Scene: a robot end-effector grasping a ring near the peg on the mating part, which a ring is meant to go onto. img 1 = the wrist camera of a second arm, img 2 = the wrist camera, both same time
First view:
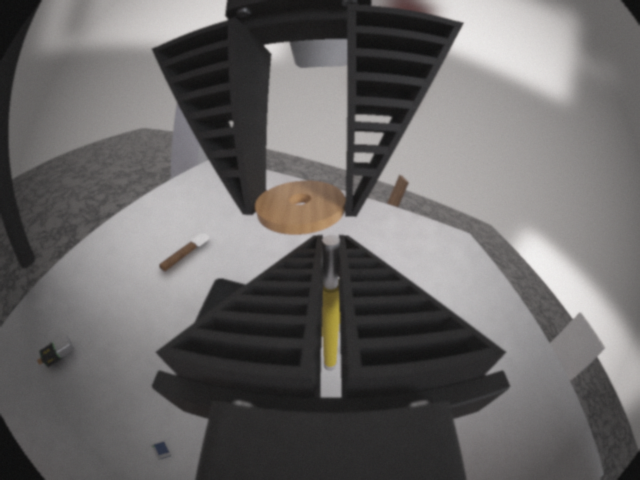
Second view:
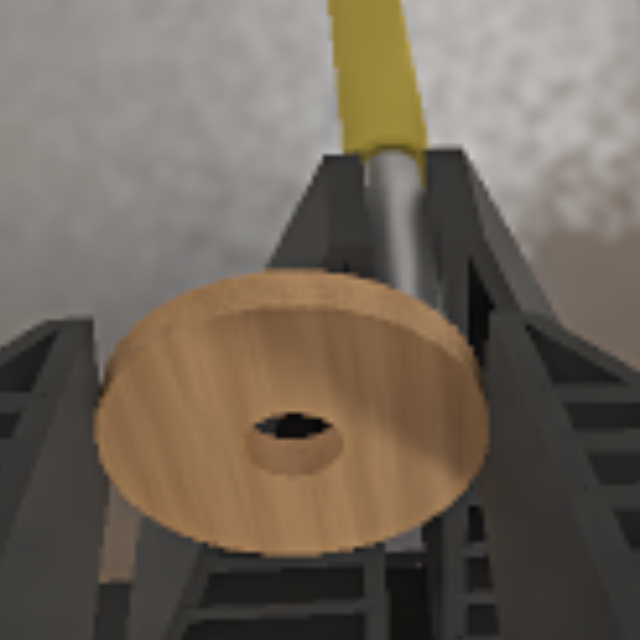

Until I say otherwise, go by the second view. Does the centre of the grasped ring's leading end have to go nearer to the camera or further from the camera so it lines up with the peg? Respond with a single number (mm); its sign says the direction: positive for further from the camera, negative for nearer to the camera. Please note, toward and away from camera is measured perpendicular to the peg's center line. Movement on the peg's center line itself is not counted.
+3.8

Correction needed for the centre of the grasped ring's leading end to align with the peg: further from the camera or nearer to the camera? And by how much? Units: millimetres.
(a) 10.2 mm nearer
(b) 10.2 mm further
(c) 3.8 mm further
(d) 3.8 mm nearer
c

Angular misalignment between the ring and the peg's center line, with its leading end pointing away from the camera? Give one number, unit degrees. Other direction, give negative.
-1.3

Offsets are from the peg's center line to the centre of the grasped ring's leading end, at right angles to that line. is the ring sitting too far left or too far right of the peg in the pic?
too far left

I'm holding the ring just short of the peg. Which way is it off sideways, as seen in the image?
Left.

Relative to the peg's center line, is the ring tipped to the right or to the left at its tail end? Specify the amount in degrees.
Left, 0.8°
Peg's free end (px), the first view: (331, 239)
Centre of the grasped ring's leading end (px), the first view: (300, 208)
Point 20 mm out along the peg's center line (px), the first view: (331, 193)
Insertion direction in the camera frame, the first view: [-0.01, 0.80, 0.60]
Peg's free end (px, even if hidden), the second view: (411, 333)
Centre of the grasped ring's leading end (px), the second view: (292, 408)
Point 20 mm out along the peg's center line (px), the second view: (433, 499)
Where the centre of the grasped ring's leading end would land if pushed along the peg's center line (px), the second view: (289, 314)
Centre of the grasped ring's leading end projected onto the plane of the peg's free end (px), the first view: (302, 234)

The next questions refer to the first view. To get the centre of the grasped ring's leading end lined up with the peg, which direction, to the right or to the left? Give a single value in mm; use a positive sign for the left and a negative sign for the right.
-11.1

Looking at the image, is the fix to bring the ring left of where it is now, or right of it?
The fix is to bring it right.

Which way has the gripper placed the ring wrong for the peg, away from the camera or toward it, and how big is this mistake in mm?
Away from the camera, 4.4 mm.

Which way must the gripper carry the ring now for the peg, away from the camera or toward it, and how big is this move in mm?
Toward the camera, 4.4 mm.
